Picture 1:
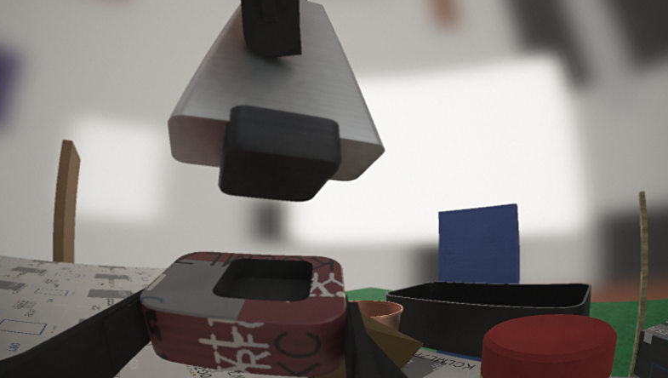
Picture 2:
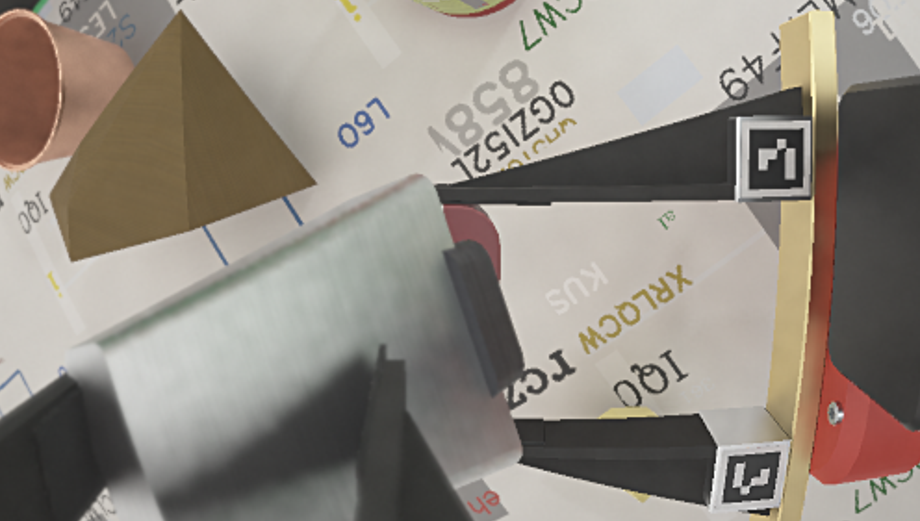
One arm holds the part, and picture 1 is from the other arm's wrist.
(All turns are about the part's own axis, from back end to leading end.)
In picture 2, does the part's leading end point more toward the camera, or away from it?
away
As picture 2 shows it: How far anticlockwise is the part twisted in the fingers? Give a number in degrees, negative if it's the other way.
22.4
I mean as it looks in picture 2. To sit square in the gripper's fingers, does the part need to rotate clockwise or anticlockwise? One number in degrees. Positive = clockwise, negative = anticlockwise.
22.4
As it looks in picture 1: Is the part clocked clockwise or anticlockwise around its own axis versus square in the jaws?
clockwise
